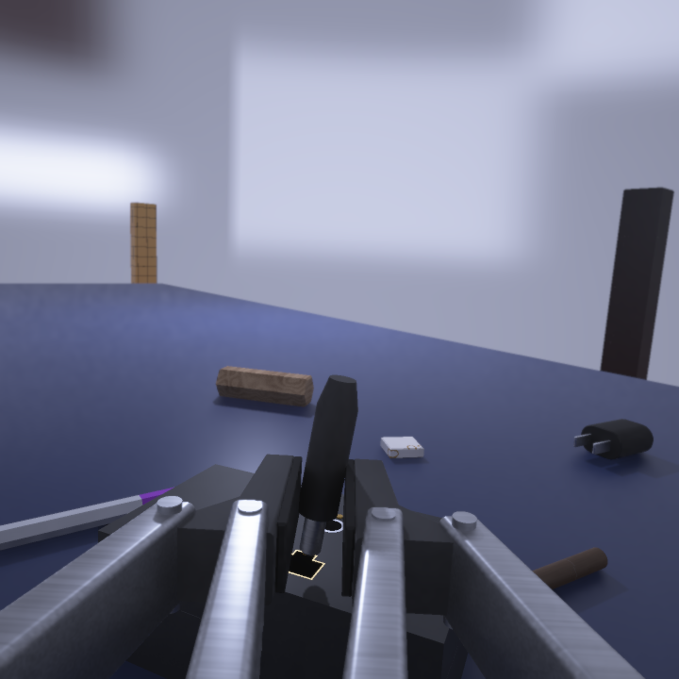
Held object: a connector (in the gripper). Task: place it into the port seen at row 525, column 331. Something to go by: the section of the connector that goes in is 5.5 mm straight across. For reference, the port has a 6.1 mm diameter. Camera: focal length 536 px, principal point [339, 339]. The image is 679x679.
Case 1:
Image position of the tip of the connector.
[309, 551]
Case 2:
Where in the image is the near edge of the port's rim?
[331, 531]
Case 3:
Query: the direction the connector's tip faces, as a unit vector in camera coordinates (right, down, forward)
[-0.18, 0.97, 0.15]
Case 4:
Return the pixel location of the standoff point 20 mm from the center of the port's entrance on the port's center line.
[334, 460]
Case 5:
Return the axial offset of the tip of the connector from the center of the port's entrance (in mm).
4.5 mm
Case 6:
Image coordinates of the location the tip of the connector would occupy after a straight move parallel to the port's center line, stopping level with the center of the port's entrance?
[308, 568]
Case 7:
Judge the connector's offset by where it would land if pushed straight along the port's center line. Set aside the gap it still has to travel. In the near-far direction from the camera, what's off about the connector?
It's too near the camera.
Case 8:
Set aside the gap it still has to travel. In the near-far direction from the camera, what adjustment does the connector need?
Move it farther from the camera.
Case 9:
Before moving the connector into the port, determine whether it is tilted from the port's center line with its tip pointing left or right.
left
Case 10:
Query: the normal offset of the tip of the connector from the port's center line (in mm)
22.4 mm
